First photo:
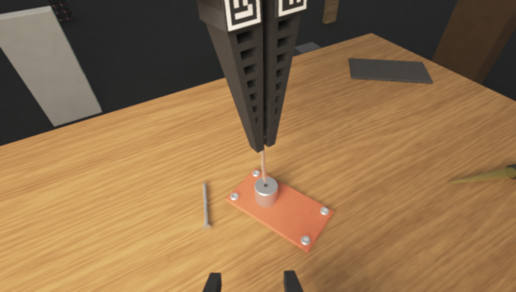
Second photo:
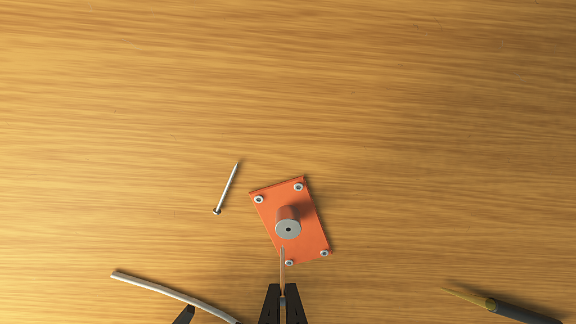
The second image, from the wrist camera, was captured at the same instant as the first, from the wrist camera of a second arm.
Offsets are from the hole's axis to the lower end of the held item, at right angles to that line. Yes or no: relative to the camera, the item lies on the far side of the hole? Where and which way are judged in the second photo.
Yes

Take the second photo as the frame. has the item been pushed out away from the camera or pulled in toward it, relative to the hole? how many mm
pushed out away from the camera, 3.5 mm

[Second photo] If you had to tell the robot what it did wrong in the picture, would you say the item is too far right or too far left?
I'd say it's too far left.

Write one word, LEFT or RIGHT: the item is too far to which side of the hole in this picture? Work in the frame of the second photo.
LEFT

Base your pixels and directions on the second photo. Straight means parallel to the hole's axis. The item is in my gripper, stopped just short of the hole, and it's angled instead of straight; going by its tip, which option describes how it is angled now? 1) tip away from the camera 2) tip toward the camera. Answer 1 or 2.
1

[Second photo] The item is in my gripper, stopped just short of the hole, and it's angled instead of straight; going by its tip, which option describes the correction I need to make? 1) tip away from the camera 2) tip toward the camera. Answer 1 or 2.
2

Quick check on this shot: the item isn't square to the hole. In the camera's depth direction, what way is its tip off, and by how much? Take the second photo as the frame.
Away from the camera, 4.4°
